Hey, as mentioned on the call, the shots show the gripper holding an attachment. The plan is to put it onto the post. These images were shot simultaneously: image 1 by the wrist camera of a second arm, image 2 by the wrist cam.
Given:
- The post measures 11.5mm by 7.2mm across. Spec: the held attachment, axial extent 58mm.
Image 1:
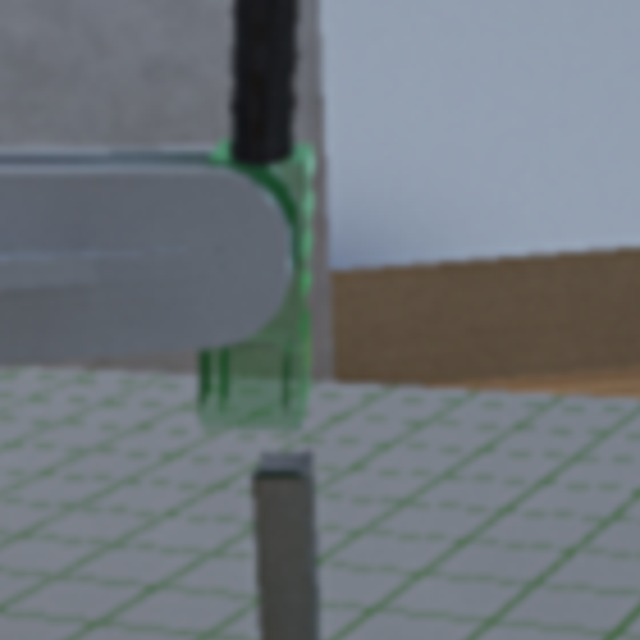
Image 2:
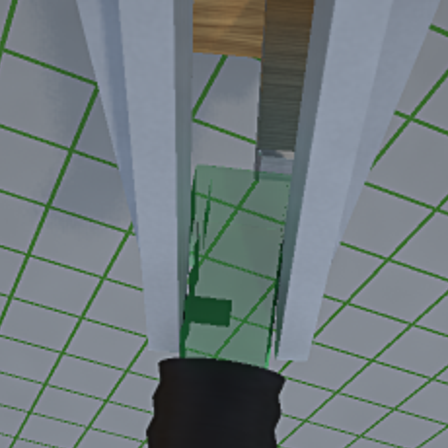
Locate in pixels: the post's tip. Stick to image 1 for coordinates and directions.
(282, 461)
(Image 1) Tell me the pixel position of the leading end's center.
(254, 409)
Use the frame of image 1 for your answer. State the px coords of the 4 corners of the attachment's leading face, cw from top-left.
(210, 387), (309, 392), (300, 432), (196, 427)
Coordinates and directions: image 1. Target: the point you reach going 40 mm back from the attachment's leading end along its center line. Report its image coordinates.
(263, 93)
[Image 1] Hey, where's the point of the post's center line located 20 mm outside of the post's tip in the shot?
(275, 312)
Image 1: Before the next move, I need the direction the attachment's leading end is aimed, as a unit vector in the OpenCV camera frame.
[-0.02, 0.90, 0.43]
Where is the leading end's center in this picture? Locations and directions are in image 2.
(248, 195)
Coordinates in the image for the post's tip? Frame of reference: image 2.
(288, 170)
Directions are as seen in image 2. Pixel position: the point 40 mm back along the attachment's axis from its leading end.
(215, 413)
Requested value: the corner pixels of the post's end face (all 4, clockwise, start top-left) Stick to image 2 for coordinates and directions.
(258, 152), (324, 158), (318, 187), (254, 181)
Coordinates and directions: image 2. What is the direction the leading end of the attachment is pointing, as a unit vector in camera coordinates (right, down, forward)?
[0.14, -0.91, 0.40]
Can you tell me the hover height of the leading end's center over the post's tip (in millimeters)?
9 mm
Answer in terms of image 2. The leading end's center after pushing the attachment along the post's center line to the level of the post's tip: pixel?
(250, 155)
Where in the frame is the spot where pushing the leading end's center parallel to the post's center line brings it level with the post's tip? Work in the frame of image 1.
(257, 474)
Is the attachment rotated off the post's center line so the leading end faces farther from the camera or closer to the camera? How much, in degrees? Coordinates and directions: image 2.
Closer, 5°
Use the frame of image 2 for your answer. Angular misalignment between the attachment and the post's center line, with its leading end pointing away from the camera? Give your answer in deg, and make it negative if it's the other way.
-5
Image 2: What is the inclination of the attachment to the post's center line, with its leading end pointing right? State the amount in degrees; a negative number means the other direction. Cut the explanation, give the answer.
4
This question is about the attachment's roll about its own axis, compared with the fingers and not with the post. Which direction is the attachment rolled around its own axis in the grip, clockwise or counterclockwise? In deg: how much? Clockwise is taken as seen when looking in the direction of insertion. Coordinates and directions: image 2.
0°
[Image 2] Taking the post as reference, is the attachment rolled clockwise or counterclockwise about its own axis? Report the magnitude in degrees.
Counterclockwise, 2°
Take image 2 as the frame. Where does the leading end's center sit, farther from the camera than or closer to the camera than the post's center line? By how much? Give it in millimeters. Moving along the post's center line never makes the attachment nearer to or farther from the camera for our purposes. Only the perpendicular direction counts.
Closer, 3 mm
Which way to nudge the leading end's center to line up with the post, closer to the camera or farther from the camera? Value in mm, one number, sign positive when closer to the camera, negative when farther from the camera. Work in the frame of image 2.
-3
